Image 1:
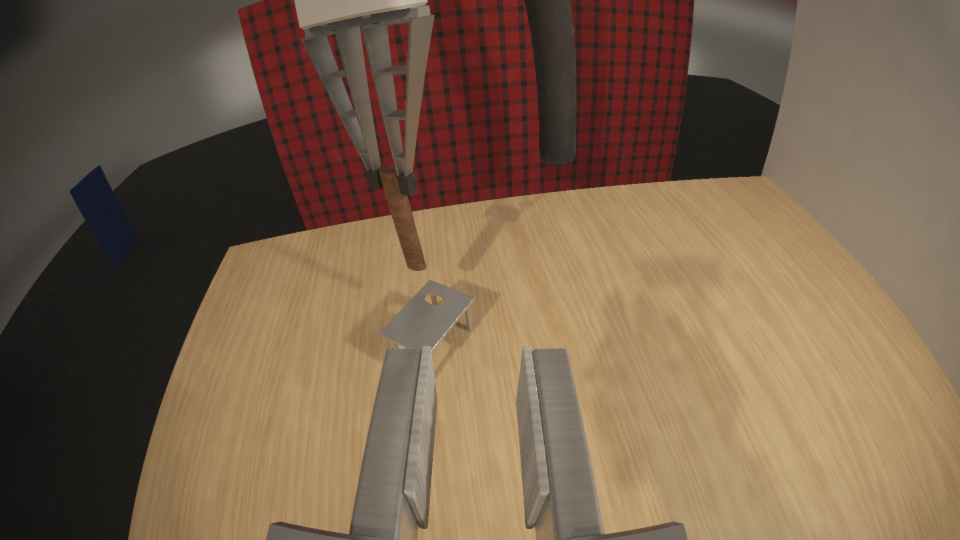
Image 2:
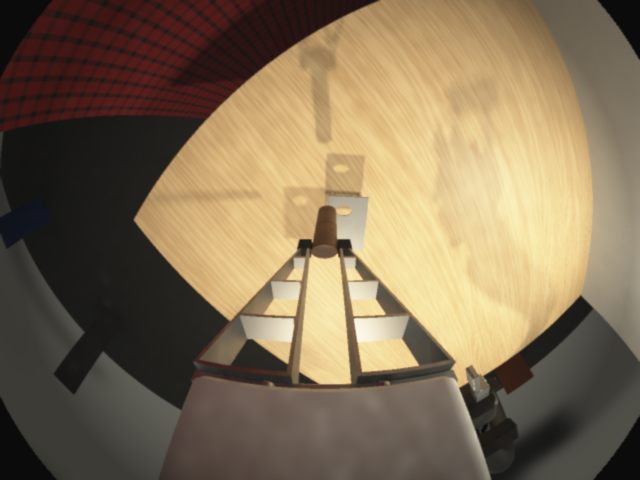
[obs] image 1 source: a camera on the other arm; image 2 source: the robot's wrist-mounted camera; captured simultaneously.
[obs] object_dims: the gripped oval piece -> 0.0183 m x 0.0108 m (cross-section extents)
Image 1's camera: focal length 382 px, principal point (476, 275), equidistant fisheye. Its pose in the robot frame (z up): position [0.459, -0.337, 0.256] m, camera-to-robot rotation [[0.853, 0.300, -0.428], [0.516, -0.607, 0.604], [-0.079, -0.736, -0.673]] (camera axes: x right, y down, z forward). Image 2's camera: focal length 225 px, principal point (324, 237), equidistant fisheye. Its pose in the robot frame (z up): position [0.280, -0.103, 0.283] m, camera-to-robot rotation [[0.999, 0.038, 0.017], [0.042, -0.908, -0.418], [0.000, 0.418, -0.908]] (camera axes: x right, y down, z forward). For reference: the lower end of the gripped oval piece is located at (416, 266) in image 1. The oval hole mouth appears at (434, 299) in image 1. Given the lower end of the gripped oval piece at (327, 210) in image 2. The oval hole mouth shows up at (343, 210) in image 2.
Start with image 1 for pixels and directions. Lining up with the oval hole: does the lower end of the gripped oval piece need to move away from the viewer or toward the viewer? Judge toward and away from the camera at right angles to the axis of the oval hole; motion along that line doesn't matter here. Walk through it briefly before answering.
Image 1: tip at (416, 266), oval hole at (434, 299)
Image 2: tip at (327, 210), oval hole at (343, 210)
Let g be the gap along the axis, d the offset away from image 1's camera, and s the offset to the right in image 1
s ≈ -8.5 mm
In image 1 it looks 29.0 mm out along the axis: 0.71 g + 0.7 d + 0.01 s = 29.0
In image 2 it looks -4.5 mm out along the axis: 0.32 g - 0.84 d - 0.45 s = -4.5
Solving: g = 22.7 mm, d = 18.5 mm
So: Toward
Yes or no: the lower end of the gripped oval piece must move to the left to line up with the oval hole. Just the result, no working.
No
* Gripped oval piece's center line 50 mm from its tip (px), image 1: (401, 214)
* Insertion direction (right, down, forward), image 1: [0.08, 0.74, 0.67]
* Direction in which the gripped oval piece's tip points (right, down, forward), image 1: [0.12, 0.73, 0.67]
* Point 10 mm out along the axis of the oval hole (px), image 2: (344, 213)
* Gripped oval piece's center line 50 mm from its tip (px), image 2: (325, 230)
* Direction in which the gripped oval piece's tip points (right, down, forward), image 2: [0.03, -0.44, 0.90]
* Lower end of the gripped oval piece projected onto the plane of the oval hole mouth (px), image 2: (327, 204)
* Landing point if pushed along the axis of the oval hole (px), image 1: (421, 286)
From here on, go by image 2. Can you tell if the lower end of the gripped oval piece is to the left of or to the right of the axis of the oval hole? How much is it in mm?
Left, 17.4 mm
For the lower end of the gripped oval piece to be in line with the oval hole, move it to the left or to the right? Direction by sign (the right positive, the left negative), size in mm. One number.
17.4
